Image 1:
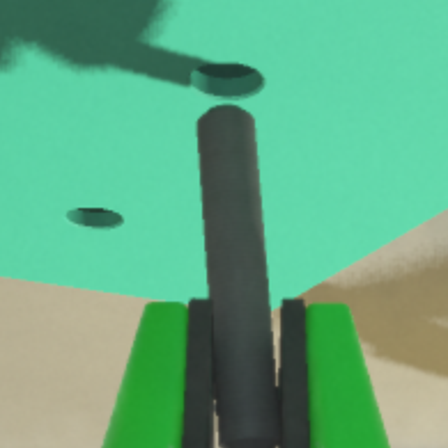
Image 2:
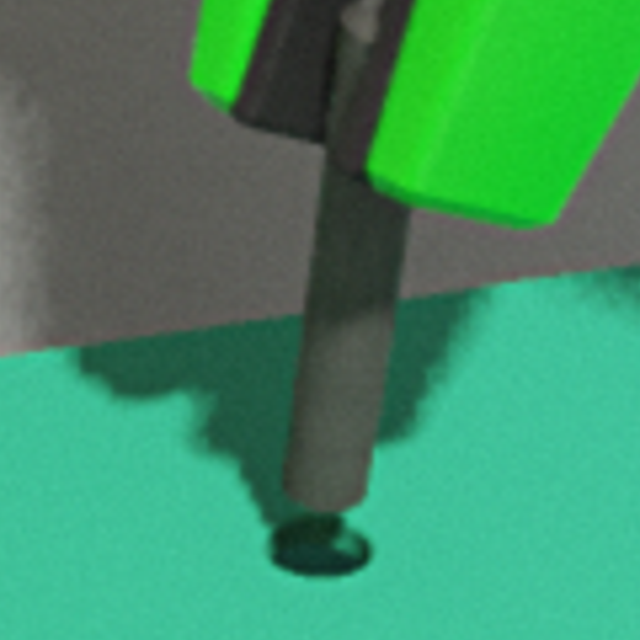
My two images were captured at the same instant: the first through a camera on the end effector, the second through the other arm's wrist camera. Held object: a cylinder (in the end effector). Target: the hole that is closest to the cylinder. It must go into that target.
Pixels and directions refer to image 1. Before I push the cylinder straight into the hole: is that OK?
No. Tilt the cylinder's rear end 5° left, pivoting on its leading end. Then slide it straight in.
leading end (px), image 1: (224, 113)
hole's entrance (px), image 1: (226, 82)
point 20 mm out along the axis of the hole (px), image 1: (224, 261)
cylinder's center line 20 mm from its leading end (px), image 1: (238, 294)
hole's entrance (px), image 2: (318, 545)
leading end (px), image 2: (322, 498)
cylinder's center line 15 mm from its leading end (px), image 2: (349, 312)
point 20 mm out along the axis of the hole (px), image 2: (335, 288)
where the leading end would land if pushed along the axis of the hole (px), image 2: (319, 543)
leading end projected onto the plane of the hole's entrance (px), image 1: (225, 81)
